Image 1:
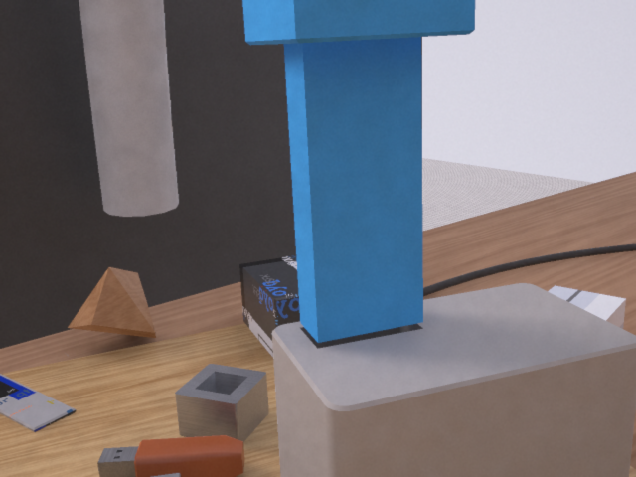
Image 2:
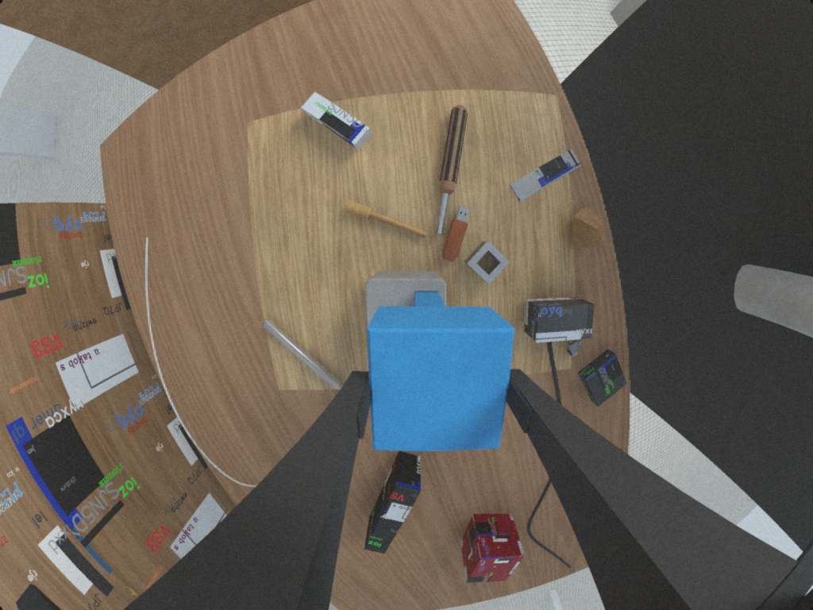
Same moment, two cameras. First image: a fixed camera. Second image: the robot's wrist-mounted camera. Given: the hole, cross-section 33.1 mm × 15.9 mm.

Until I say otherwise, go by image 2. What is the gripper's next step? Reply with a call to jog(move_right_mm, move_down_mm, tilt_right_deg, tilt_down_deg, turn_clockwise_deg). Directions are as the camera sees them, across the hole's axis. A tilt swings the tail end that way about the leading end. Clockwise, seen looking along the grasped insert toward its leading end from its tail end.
jog(-0.1, -0.1, 0, 1, 0)
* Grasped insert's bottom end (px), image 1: (361, 322)
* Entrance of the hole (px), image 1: (361, 328)
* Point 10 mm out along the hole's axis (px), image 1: (360, 296)
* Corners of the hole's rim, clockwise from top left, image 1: (299, 327), (399, 309), (423, 328), (317, 348)
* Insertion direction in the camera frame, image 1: [0.04, 0.96, 0.28]
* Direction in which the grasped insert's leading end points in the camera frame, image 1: [0.05, 0.96, 0.28]
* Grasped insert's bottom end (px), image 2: (426, 315)
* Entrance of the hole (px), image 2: (426, 315)
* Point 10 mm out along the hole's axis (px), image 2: (426, 318)
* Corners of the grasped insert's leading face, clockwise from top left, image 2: (415, 291), (438, 291), (437, 339), (414, 339)
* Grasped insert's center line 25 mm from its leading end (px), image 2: (428, 325)
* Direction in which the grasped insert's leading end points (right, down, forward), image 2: [0.02, -0.19, 0.98]
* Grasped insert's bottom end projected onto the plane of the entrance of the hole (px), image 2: (426, 315)
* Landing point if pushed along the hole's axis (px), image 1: (361, 327)
